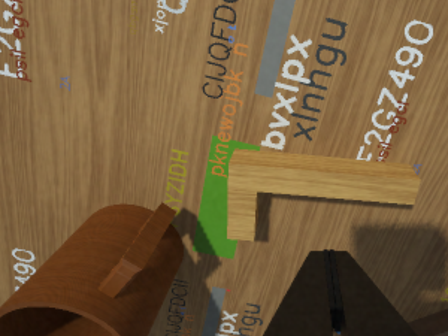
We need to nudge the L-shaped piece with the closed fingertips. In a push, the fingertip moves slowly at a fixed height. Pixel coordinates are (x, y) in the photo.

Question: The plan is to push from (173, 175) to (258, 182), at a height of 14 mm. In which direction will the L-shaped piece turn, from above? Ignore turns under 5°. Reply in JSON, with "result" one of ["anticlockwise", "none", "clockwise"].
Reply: {"result": "none"}
